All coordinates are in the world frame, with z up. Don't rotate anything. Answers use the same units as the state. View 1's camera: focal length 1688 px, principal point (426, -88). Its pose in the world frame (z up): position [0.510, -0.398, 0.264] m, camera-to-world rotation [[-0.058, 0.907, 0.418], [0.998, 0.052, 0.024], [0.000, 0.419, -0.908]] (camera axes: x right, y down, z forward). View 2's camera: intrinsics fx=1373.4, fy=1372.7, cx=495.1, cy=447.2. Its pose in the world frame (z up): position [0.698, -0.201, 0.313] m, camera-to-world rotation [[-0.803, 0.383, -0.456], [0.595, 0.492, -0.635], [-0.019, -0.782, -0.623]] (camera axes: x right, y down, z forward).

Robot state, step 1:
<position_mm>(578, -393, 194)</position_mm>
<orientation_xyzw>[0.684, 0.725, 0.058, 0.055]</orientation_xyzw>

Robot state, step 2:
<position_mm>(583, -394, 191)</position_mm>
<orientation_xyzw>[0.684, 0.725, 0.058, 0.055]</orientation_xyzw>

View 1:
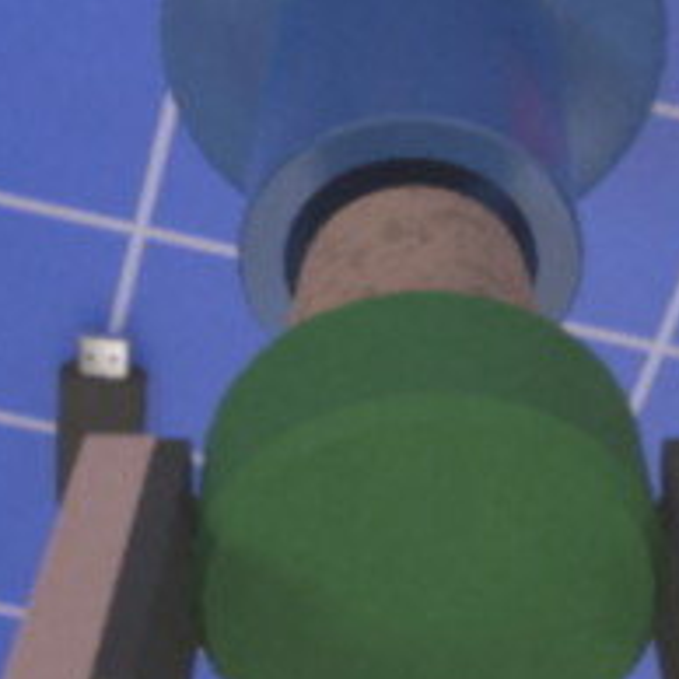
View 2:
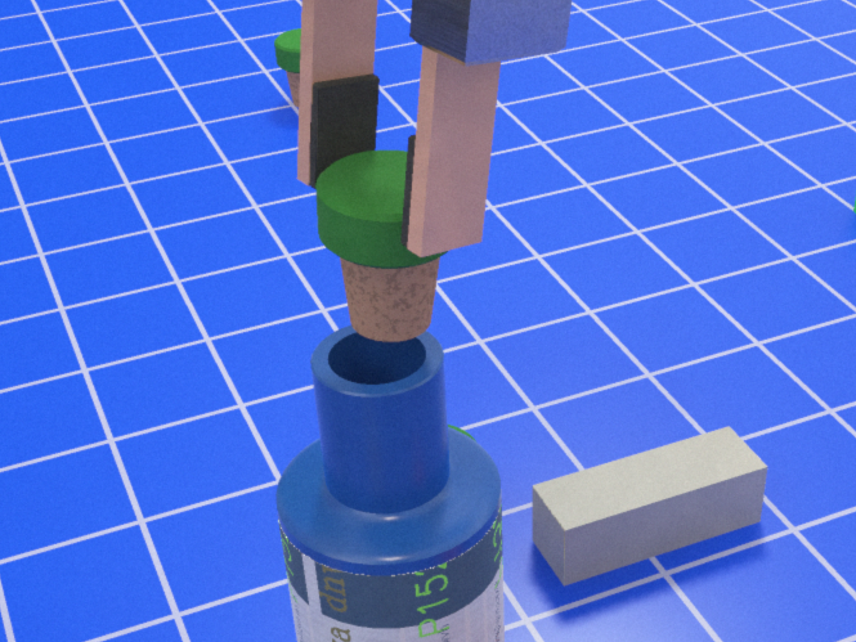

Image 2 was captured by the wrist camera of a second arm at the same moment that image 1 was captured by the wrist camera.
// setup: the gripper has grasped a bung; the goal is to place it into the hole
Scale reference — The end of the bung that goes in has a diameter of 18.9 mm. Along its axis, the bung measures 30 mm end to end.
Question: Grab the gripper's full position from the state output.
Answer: (583, -394, 191)
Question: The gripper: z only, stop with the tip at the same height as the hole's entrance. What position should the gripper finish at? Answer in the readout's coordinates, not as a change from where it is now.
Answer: (583, -394, 184)
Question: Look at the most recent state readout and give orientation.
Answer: [0.684, 0.725, 0.058, 0.055]
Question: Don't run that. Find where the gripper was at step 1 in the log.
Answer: (578, -393, 194)
